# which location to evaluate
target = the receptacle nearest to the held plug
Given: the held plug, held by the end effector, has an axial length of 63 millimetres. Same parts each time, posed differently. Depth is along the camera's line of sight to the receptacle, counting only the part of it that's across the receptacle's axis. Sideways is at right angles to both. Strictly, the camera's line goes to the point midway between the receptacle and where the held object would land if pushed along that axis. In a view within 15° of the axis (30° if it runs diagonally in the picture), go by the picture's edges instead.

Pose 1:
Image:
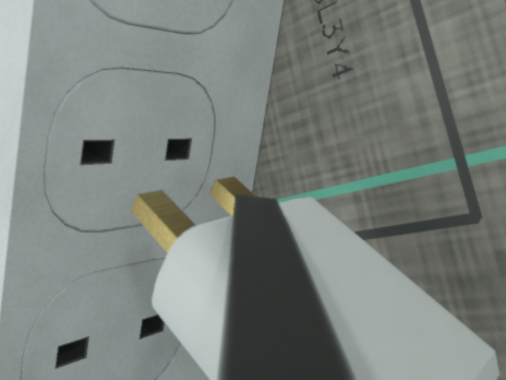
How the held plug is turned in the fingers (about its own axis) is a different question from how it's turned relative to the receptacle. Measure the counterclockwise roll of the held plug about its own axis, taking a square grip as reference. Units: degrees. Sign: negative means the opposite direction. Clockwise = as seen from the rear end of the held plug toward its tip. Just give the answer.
-9
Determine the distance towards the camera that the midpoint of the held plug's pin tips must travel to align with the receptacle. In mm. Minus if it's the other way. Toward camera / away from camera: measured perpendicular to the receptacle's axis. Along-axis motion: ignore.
5
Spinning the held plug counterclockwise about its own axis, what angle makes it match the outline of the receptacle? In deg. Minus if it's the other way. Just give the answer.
-2
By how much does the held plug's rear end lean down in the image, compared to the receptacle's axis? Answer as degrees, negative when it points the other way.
18
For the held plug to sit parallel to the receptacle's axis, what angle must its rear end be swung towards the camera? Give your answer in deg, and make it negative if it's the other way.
12
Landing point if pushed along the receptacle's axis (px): [148, 173]
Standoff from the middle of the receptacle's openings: 13 mm

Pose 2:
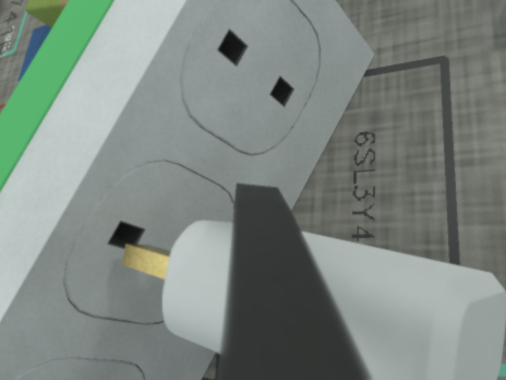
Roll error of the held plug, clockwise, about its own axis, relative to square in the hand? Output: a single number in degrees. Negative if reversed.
24
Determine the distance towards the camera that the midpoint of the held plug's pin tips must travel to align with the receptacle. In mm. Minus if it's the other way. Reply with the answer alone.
0
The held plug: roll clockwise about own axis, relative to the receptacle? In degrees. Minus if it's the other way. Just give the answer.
-10
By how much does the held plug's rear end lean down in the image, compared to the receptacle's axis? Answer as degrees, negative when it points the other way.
-16
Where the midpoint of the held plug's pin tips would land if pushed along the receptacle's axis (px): [162, 247]
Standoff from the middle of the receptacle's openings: 3 mm

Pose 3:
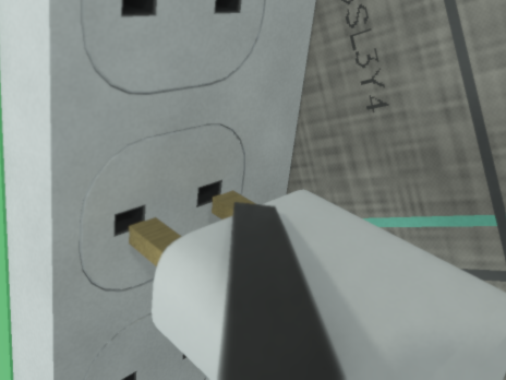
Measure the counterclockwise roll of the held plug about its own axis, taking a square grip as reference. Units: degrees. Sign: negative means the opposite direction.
0
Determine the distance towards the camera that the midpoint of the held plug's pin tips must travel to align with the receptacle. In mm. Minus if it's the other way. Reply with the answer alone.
0
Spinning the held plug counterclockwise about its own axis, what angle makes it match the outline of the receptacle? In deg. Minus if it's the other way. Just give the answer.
0
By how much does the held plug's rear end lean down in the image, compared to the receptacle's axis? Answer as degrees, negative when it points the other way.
0
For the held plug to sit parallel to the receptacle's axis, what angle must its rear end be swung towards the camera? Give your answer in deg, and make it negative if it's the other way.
0
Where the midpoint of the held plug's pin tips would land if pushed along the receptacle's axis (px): [172, 206]
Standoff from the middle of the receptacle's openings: 4 mm

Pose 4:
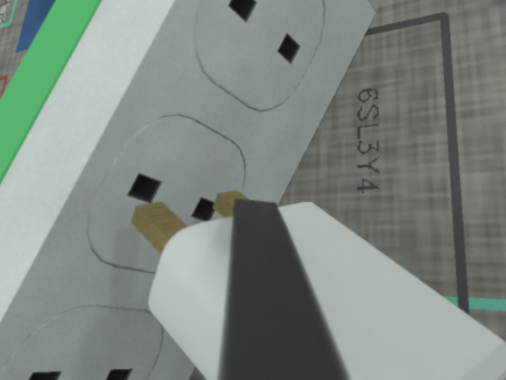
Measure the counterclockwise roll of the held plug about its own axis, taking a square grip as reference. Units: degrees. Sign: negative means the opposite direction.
-9
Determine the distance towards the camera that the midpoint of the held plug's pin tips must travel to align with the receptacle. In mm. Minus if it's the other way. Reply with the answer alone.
-4
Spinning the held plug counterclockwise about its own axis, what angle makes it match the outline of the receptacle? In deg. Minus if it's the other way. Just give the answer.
-23
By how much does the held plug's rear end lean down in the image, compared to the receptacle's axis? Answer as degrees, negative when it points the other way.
7
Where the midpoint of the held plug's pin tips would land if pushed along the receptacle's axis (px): [170, 192]
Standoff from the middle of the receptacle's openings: 6 mm

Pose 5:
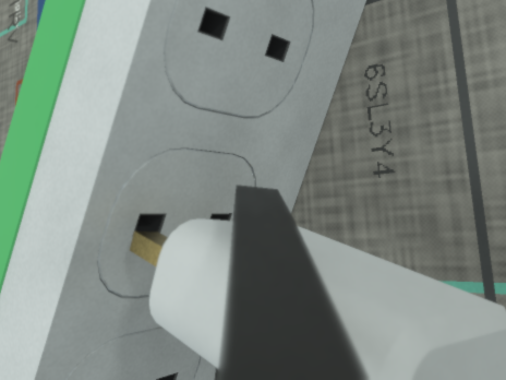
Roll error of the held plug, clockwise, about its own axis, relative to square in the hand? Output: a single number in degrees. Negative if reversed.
20
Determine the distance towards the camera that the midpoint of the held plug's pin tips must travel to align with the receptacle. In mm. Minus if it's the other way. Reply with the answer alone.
-2
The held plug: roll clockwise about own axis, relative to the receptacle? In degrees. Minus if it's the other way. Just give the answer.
3
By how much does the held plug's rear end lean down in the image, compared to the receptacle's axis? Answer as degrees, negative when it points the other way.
-6
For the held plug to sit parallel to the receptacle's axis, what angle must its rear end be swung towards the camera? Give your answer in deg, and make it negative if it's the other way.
-7
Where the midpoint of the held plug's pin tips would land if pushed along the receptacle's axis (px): [171, 233]
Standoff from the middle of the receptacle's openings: 4 mm

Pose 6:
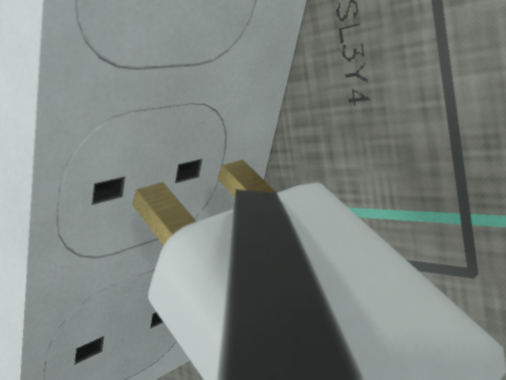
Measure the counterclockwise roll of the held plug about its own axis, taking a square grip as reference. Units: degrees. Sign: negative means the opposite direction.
0
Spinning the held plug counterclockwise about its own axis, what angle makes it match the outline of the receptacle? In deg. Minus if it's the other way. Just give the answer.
-2
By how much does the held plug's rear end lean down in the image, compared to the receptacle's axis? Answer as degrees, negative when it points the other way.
9
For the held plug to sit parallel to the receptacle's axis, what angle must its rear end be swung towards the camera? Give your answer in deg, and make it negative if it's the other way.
7
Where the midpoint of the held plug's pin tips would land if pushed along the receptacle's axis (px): [158, 155]
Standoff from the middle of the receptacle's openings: 11 mm

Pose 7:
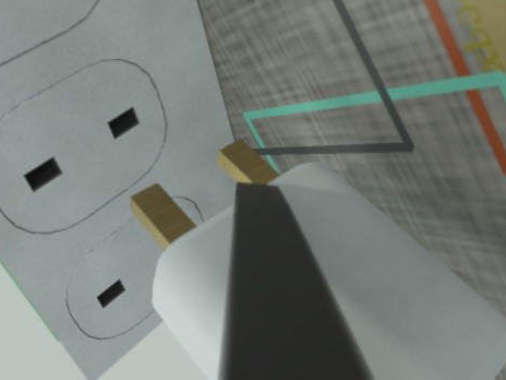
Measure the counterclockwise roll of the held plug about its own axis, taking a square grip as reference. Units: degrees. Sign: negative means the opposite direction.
15
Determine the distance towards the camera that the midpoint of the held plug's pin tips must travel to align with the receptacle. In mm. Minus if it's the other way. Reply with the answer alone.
4
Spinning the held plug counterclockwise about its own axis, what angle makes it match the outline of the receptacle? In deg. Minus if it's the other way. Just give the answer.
10
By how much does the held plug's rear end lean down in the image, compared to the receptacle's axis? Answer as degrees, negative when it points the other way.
10
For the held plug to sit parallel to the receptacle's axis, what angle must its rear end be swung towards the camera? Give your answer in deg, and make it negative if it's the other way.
15
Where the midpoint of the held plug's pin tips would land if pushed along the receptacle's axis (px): [121, 126]
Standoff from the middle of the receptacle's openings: 27 mm

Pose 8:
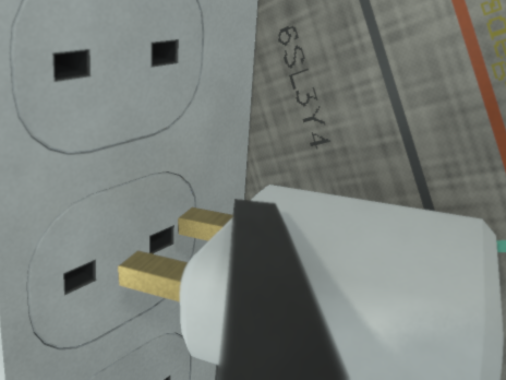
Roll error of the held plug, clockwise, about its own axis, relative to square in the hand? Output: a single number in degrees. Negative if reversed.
2
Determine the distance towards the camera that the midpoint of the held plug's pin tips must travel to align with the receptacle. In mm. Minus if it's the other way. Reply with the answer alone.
-5
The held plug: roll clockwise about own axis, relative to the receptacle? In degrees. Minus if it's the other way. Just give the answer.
1
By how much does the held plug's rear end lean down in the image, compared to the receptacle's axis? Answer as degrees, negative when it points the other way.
-16
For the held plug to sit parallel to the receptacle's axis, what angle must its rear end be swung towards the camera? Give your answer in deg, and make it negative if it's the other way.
10
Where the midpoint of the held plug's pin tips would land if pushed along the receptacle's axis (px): [127, 222]
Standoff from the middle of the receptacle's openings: 10 mm
